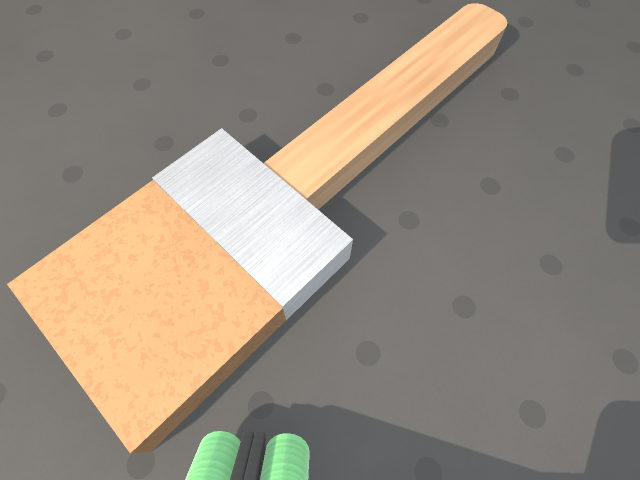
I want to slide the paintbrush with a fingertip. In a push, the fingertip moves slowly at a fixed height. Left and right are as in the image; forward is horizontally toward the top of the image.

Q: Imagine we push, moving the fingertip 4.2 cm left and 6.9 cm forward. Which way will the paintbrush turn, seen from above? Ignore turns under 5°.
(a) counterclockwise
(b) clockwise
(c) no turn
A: b

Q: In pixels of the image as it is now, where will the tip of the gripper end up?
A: (131, 189)

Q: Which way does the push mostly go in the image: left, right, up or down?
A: up
